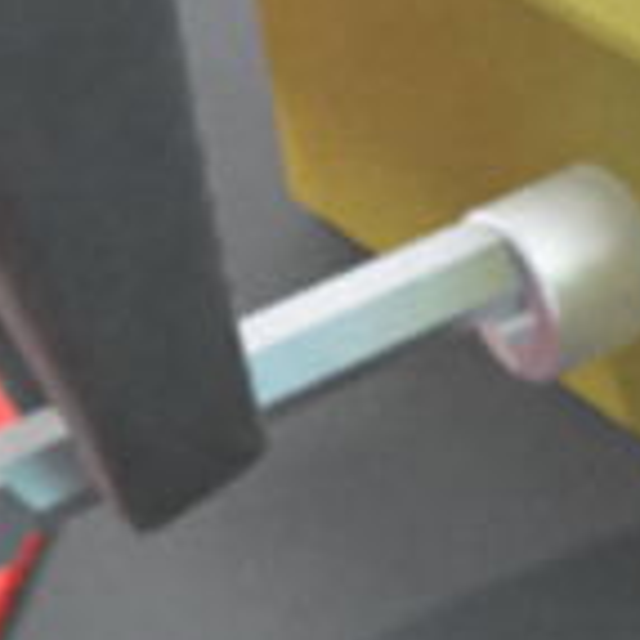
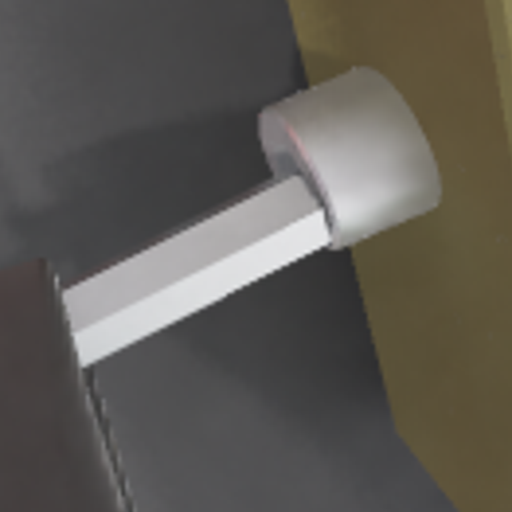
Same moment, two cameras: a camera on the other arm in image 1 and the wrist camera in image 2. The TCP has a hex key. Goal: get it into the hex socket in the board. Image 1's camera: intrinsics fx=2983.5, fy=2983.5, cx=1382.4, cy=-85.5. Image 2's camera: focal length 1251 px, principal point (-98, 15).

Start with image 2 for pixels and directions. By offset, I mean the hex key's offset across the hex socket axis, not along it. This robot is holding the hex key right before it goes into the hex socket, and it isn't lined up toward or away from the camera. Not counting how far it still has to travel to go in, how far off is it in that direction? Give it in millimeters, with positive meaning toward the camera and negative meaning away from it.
+3 mm
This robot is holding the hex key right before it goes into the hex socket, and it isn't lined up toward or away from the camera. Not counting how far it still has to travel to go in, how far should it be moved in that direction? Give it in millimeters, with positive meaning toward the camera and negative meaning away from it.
-3 mm
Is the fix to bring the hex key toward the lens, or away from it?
Away from the lens, 3 mm.
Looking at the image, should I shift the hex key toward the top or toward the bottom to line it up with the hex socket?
Shift it toward the top of the image.
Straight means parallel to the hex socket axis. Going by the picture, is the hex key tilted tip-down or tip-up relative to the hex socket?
tip-up
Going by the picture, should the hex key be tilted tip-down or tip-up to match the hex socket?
tip-down
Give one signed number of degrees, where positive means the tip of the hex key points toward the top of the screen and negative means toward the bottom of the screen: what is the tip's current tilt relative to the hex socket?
3
